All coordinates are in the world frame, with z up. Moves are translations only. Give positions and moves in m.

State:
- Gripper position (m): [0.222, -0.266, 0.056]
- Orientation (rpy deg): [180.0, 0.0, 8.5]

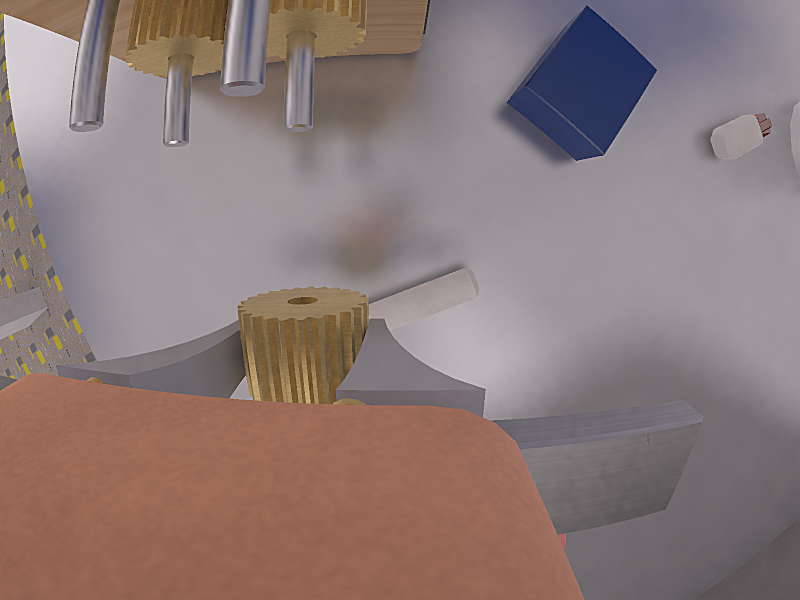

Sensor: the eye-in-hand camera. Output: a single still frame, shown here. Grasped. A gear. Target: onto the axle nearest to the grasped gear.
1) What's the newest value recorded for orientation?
[180.0, 0.0, 8.5]
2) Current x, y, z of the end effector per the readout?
[0.222, -0.266, 0.056]
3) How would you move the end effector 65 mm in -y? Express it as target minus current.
[0.000, -0.065, 0.000]
